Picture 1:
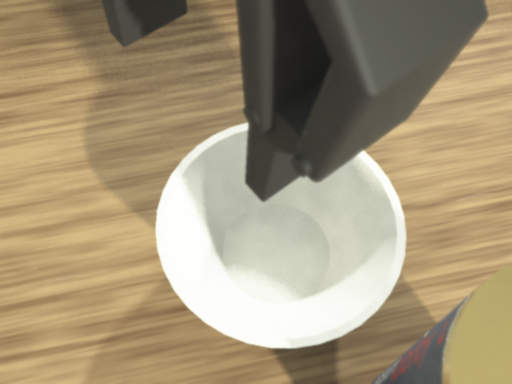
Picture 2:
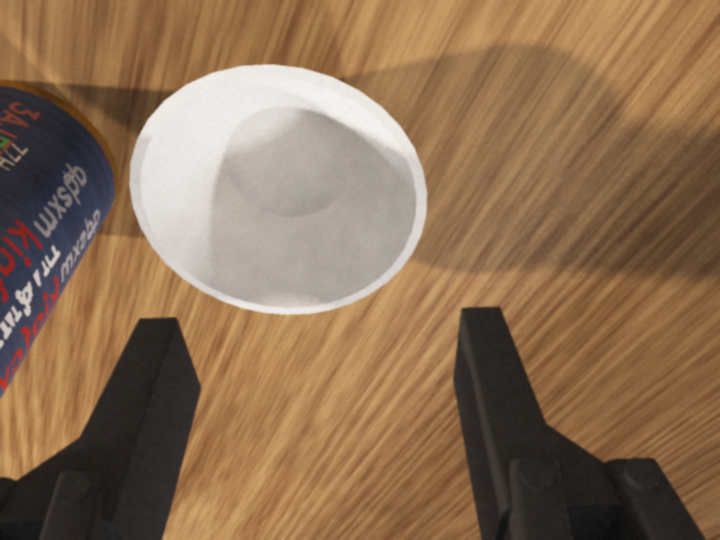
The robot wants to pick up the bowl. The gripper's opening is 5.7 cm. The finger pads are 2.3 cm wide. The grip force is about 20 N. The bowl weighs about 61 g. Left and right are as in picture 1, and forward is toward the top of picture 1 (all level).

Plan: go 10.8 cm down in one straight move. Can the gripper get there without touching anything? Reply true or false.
false
